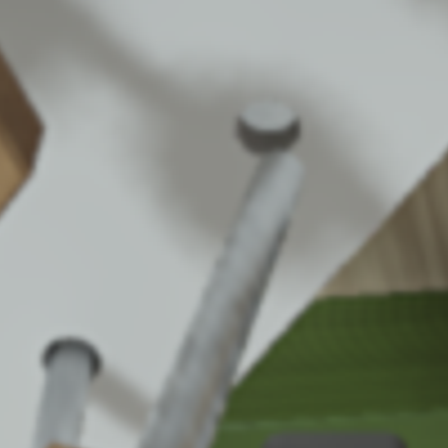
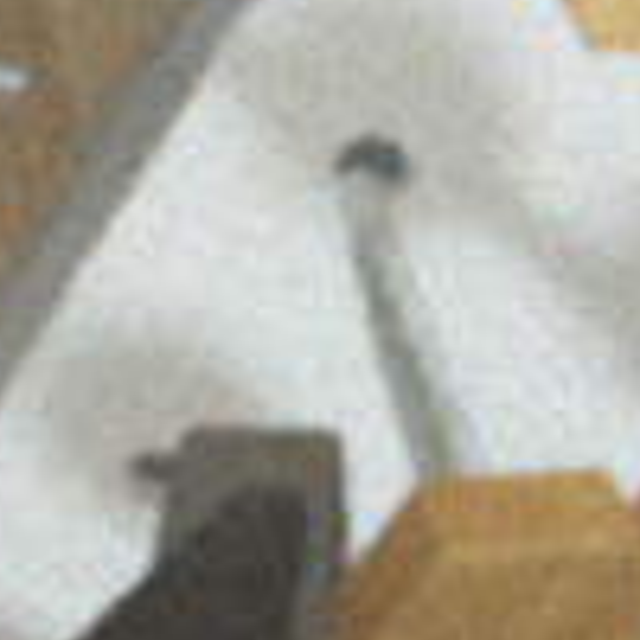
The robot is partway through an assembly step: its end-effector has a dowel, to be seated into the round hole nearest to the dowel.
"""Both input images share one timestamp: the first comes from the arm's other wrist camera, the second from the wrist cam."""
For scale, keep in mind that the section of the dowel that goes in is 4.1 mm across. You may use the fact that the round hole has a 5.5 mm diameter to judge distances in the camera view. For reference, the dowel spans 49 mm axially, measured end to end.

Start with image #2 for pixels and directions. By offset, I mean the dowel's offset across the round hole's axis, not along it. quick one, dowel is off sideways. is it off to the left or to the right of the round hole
to the left

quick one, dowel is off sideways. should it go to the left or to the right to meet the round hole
to the right

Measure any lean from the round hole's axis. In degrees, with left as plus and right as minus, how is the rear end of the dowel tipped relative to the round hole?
-12°

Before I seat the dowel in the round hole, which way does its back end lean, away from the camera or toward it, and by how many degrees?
Away from the camera, by 4 degrees.
